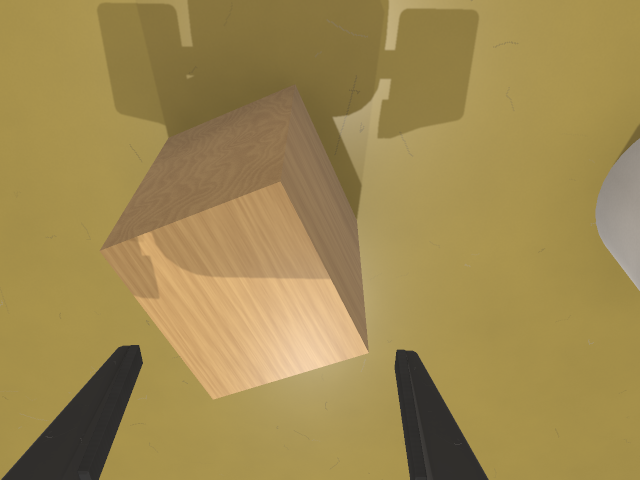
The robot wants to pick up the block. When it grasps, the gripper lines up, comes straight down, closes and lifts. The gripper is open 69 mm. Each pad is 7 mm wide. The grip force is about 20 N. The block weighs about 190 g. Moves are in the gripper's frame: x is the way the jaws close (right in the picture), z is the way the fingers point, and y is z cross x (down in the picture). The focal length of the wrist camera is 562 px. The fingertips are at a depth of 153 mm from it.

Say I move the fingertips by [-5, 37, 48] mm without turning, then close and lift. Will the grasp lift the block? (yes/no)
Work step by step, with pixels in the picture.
Open fingertips: [178, 333] and [359, 336]
Their height above the table: 57 mm
Way in: clear.
The fingers overlap it by 27 mm from their tips.
They meet a corner or a slope.
That's too steep for friction to hold.
Answer: no

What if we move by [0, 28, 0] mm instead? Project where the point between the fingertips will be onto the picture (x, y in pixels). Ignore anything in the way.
[271, 424]

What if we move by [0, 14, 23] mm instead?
[276, 335]

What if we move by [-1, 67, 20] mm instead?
[276, 448]

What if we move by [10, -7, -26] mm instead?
[303, 417]

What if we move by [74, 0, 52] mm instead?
[493, 253]

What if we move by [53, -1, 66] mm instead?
[427, 227]

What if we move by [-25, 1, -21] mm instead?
[156, 418]

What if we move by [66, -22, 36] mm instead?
[491, 222]
